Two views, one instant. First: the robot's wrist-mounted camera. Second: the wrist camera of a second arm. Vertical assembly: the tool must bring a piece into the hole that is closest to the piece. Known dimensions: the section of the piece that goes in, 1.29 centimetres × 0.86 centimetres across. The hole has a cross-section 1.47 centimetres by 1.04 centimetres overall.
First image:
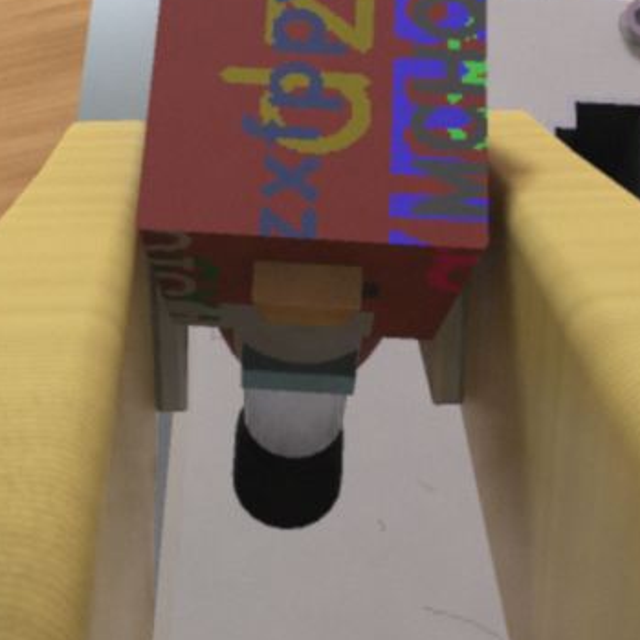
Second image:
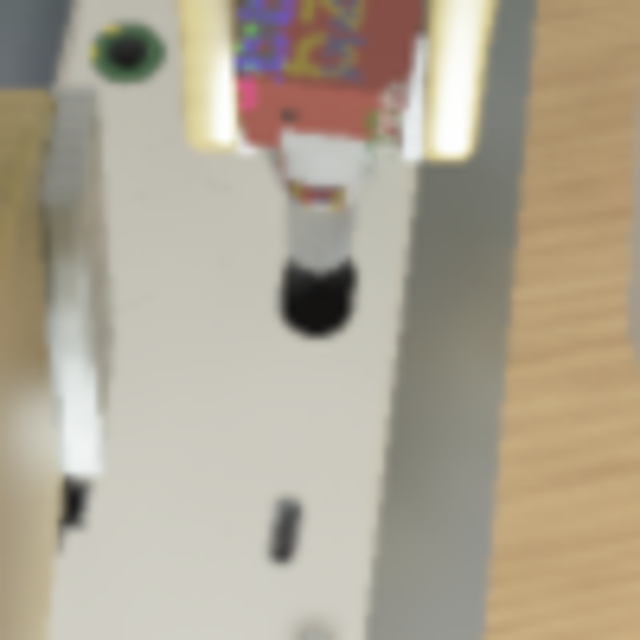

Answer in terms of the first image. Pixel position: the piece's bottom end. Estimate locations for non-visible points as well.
(295, 388)

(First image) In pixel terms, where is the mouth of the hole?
(288, 453)

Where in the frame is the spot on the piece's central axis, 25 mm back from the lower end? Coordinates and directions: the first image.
(304, 256)

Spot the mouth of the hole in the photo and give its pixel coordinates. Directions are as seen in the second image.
(318, 290)

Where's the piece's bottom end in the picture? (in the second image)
(320, 229)

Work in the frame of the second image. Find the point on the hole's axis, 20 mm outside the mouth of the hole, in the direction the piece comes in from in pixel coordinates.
(322, 216)

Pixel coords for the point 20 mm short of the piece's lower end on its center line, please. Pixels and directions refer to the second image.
(325, 146)

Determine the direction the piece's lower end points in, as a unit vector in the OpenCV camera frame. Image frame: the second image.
[0.00, 0.51, 0.86]

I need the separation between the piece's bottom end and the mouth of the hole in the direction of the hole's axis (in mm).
16.6

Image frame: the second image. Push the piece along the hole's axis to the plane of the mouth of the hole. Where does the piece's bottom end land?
(316, 290)

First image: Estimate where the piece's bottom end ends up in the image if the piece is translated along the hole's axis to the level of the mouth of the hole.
(290, 454)

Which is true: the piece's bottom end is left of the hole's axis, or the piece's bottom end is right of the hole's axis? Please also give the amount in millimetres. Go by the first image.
0.2 mm right

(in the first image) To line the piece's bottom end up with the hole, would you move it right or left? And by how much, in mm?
0.2 mm left

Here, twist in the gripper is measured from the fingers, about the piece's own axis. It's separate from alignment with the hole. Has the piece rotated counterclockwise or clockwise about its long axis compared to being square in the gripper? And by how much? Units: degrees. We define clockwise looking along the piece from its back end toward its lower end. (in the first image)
5.5° clockwise

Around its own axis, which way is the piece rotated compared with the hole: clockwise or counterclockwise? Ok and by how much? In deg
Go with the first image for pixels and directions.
0.0°

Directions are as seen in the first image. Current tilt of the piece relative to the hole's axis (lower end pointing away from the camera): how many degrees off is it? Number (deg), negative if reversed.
-0.3
